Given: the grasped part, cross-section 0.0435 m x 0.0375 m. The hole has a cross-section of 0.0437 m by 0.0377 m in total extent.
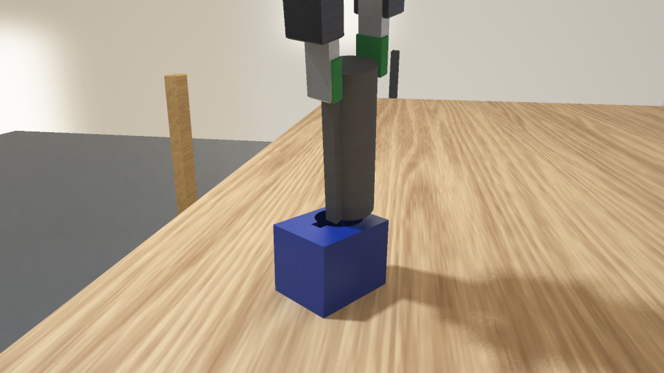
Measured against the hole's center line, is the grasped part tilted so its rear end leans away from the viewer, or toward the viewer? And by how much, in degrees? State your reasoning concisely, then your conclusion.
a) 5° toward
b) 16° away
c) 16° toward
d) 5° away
If it were straight, the grasped part would be seen about 70° from end-on
It's seen about 54° from end-on
Its rear end leans 70 - 54 = 16° toward the viewer, so its tip points away from the viewer
=> c
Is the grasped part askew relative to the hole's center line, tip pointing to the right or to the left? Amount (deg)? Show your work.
Tip at (350,206)
50 mm back along its center line: (349,150)
If it were straight, that would be at (351,144)
The difference has a component of 1.8 px to the left
At about 1.35 px/mm, that's 1.8 / 1.35 = 1.3 mm
Its rear end leans asin(1.3 / 50) = 1° that way, so its tip points to the right
=> Right, 1°
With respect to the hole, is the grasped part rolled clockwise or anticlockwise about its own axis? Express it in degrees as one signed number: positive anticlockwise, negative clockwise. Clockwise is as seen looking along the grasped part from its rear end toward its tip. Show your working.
Across its tip, its midline runs from (331,198) to (369,214)
Matched to the hole, that would run from (333,197) to (367,215)
So it's rolled about 8° anticlockwise
=> 8
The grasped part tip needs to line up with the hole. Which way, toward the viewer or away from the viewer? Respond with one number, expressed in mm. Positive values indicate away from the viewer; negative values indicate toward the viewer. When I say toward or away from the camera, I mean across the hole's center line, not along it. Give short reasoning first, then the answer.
Tip at (350,206), hole at (338,217)
Gap along the axis ≈ 6.5 mm
Pushed straight in, it lands at (349,213)
Its miss has a component of 3.8 px away from the viewer
Scale that way ≈ 0.47 px/mm
Offset = 3.8 / 0.47 = 8.1 mm
=> -8.1
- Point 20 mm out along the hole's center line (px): (339,193)
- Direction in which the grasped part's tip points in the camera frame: [0.03, 0.84, 0.55]
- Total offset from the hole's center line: 11.9 mm
